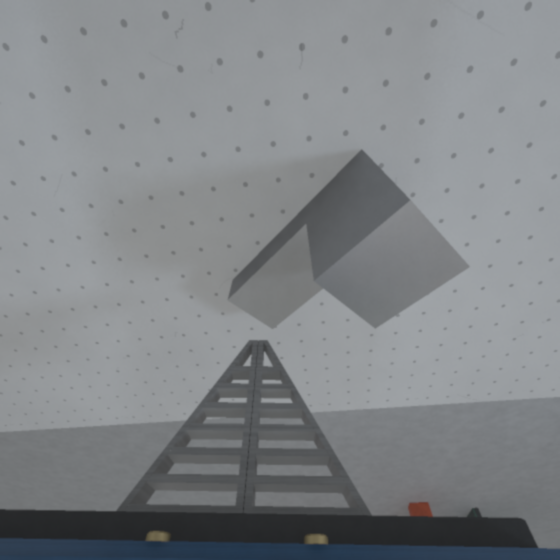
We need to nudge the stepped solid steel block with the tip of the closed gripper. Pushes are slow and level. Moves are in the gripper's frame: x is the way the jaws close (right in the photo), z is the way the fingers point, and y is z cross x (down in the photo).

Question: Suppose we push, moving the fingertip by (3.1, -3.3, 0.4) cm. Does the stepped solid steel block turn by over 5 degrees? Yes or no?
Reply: No

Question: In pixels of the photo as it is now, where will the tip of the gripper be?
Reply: (348, 274)

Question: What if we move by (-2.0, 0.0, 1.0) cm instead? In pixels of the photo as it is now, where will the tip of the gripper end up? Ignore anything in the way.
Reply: (212, 323)

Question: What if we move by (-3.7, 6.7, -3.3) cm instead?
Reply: (181, 489)

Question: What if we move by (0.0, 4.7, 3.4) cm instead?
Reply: (267, 344)

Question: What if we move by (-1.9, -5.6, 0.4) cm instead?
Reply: (180, 210)

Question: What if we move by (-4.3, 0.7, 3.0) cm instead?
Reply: (176, 300)

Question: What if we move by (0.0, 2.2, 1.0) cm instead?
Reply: (262, 355)

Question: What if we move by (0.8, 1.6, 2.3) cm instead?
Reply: (281, 326)
